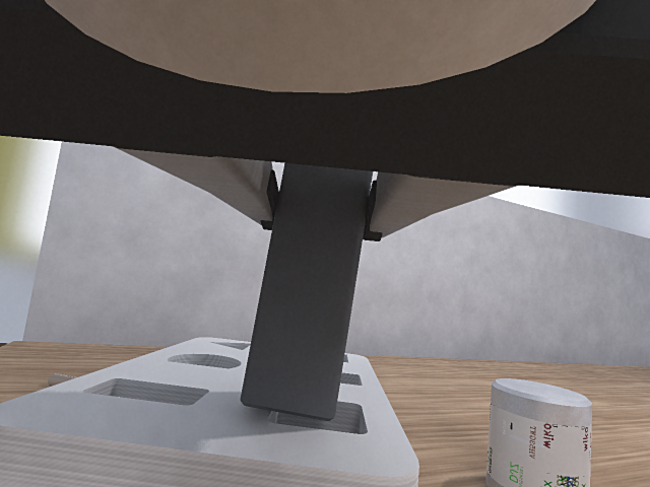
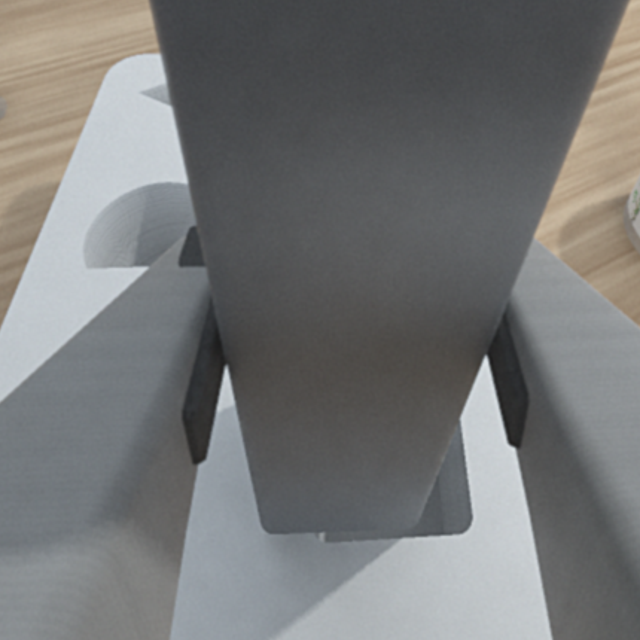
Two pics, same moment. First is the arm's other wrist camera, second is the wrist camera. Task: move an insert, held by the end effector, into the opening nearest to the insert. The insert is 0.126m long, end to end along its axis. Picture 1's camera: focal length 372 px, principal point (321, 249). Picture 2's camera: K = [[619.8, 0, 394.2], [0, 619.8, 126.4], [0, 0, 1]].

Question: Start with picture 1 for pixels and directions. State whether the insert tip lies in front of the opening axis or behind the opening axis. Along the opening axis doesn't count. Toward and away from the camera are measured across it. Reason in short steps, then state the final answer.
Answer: Picture 1: tip at (291, 401), opening at (318, 412)
Picture 2: tip at (341, 447), opening at (389, 450)
Let g be the gap along the axis, d the offset away from picture 1's camera, and s the offset to the right in picture 1
s ≈ -9.6 mm
In picture 1 it looks 2.2 mm out along the axis: 0.95 g + 0.3 d + 0.01 s = 2.2
In picture 2 it looks -0.4 mm out along the axis: 0.3 g + 0.94 d + 0.18 s = -0.4
Solving: g = 2.2 mm, d = 0.7 mm
Final answer: behind

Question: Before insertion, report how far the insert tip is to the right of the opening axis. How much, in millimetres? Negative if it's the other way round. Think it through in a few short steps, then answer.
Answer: Tip at (291, 401), opening at (318, 412)
Gap along the axis ≈ 2.1 mm
Pushed straight in, it lands at (290, 408)
Its miss has a component of 28.8 px to the left
Scale that way ≈ 2.99 px/mm
Offset = 28.8 / 2.99 = 9.6 mm
Final answer: -9.6

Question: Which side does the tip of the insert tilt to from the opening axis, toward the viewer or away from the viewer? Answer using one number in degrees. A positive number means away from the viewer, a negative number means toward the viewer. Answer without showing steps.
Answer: -1
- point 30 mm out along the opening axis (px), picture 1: (328, 321)
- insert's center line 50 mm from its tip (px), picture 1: (315, 255)
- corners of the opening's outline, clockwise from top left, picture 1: (280, 394), (361, 404), (368, 435), (265, 422)
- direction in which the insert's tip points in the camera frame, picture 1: [-0.17, 0.98, -0.13]
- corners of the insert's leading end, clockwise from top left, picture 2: (277, 381), (404, 378), (414, 522), (266, 529)
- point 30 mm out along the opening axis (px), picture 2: (395, 390)
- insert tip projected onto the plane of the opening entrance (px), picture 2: (341, 450)
